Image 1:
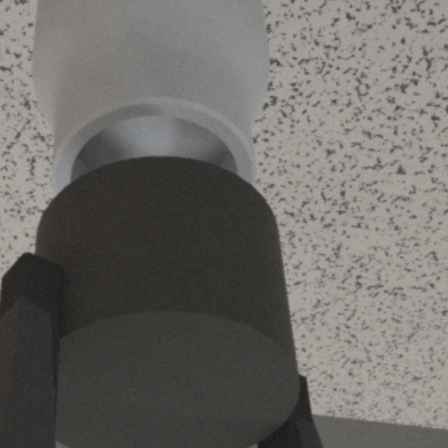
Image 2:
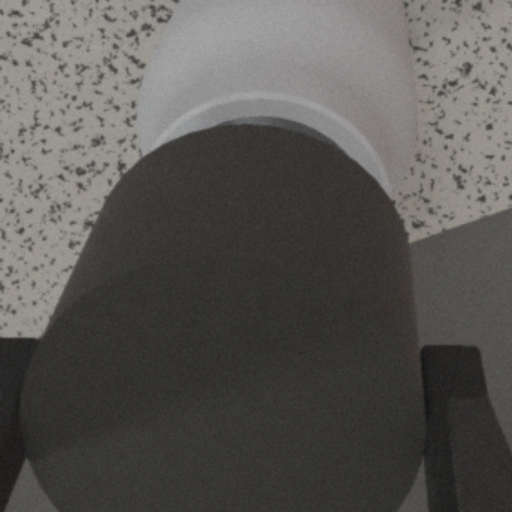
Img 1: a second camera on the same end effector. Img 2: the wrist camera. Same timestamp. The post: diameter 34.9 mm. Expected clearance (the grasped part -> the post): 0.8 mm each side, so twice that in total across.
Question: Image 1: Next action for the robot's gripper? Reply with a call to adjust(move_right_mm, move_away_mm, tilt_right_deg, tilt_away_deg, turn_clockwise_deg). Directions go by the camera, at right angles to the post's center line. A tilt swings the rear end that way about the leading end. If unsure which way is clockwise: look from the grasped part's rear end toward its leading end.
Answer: adjust(-0.1, -0.4, 0, 0, 0)
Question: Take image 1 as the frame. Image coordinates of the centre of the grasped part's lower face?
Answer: (157,247)
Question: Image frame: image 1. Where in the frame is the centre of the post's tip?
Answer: (154,183)
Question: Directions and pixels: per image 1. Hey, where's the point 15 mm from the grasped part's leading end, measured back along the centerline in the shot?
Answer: (159,319)
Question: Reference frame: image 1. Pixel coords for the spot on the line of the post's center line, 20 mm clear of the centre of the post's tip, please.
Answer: (156,270)
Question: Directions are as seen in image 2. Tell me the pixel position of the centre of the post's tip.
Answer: (263,213)
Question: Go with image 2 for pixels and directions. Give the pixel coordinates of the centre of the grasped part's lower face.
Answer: (251,269)
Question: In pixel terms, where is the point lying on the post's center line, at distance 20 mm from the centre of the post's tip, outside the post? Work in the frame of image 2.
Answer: (250,296)
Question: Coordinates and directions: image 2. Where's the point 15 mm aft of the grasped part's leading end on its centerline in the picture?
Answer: (238,342)
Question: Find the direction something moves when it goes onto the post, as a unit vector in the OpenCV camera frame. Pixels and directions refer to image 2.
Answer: [0.00, -0.36, 0.93]
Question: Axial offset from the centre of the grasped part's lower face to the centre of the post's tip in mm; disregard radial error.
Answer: 14.6 mm
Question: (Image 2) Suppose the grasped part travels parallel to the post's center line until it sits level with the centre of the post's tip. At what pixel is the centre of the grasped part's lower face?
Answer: (261,211)
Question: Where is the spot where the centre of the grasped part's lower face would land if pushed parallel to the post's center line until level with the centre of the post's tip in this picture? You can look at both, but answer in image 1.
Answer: (155,184)
